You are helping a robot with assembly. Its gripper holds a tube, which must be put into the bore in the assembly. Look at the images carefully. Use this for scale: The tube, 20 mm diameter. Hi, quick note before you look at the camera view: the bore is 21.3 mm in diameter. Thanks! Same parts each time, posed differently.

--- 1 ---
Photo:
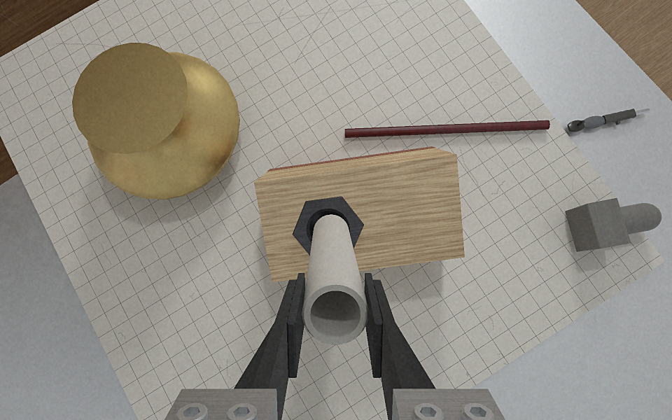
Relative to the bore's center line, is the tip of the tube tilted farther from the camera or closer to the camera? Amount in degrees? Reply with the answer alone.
3 degrees farther
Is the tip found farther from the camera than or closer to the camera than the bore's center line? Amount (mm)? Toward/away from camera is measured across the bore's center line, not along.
1.0 mm farther
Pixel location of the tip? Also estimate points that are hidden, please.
(331, 232)
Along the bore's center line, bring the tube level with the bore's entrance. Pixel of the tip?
(331, 231)

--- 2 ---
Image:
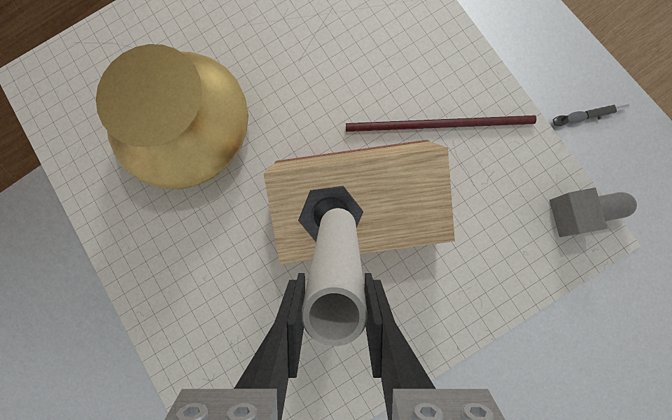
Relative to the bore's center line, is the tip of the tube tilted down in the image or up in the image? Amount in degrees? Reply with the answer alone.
2 degrees down
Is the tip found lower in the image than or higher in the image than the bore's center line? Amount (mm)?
1.1 mm higher
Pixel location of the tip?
(337, 225)
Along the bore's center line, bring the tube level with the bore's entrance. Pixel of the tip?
(337, 214)

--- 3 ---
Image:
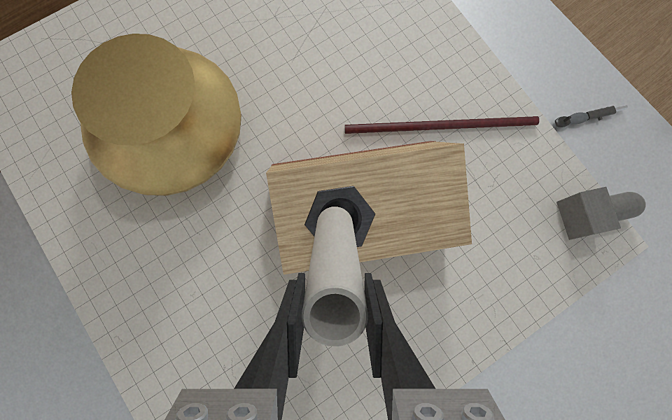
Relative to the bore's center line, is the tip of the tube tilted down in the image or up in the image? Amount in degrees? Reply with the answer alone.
2 degrees up
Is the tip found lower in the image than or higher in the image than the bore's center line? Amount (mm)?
2.0 mm lower
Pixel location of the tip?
(334, 224)
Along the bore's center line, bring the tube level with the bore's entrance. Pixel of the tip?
(334, 223)

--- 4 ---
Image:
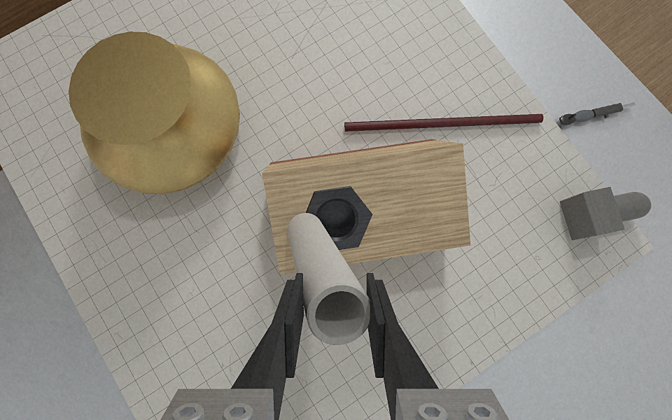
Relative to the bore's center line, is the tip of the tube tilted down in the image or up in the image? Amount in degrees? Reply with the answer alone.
1 degree down
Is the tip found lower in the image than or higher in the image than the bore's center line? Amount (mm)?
5.5 mm lower
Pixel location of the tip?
(305, 230)
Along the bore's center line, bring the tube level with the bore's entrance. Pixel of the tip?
(305, 229)

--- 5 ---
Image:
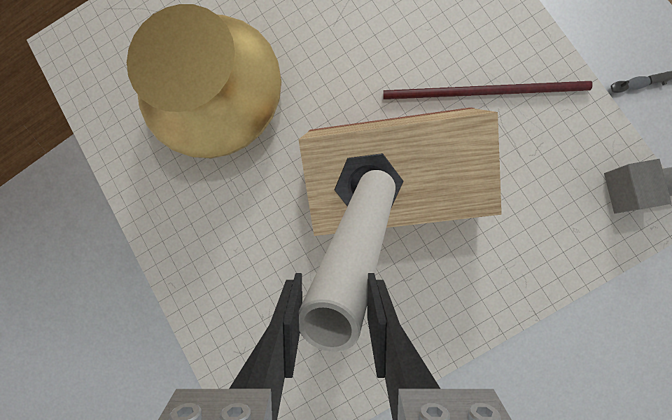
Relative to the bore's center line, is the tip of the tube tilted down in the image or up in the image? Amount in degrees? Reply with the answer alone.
10 degrees up
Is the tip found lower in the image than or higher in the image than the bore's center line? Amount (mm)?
3.5 mm higher
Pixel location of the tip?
(376, 187)
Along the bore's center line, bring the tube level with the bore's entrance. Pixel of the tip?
(375, 180)

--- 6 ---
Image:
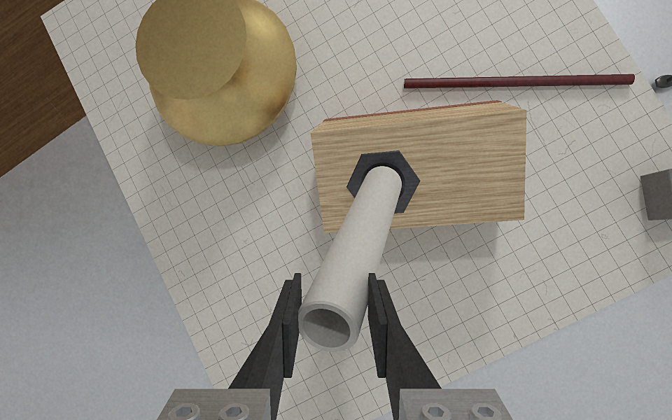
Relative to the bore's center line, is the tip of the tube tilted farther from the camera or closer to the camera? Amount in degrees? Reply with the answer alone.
8 degrees closer
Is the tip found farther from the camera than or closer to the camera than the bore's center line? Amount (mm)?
2.6 mm closer
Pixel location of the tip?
(383, 183)
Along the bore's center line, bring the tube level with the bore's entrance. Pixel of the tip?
(383, 179)

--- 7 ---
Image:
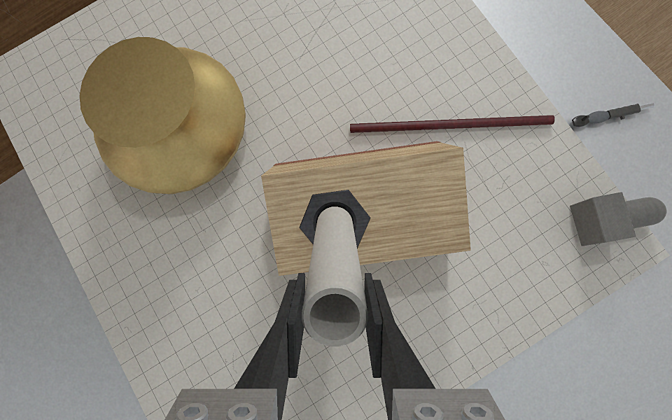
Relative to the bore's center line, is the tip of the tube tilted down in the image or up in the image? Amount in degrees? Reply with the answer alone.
0 degrees
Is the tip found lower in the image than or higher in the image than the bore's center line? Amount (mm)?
0.0 mm
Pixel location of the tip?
(334, 224)
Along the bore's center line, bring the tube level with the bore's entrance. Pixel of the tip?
(334, 223)

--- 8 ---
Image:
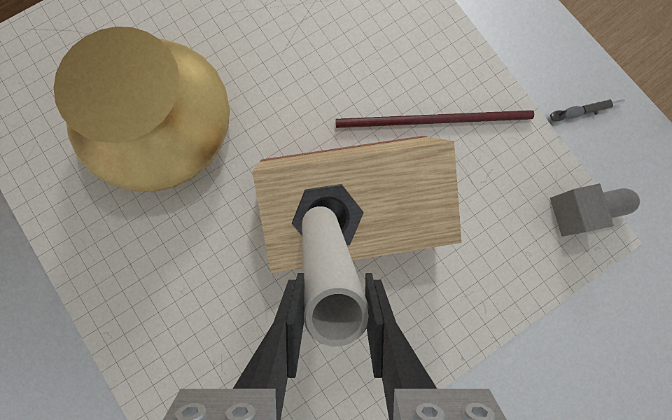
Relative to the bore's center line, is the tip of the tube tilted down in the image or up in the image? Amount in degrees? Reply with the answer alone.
0 degrees
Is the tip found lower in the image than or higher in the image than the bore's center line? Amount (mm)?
3.2 mm lower
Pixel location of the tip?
(319, 223)
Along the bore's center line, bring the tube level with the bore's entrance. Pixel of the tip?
(319, 223)
